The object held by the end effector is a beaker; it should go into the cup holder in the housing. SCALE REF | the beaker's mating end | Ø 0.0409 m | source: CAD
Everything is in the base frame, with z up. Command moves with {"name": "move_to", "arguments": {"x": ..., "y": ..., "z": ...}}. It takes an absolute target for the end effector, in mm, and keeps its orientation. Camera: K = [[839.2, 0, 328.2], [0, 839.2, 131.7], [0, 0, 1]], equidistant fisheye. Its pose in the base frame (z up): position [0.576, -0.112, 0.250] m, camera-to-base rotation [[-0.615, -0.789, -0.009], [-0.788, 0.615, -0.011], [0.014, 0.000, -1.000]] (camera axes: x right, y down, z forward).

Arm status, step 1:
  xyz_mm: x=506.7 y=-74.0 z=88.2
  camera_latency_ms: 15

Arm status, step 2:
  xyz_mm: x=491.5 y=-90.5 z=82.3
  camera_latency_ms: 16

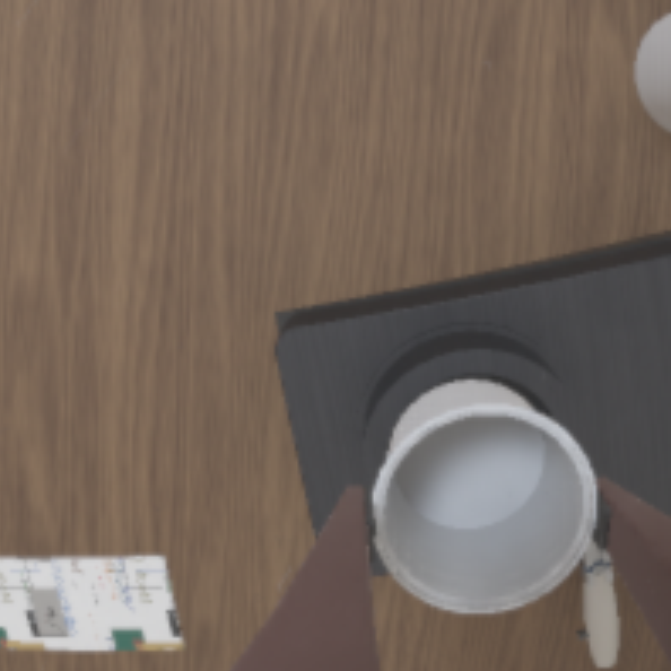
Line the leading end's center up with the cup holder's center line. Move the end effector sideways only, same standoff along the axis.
{"name": "move_to", "arguments": {"x": 489.0, "y": -91.1, "z": 82.4}}

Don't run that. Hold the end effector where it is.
{"name": "move_to", "arguments": {"x": 491.5, "y": -90.5, "z": 82.3}}

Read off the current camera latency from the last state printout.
16 ms

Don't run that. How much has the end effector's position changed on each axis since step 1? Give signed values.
x=-15.2 y=-16.5 z=-5.9
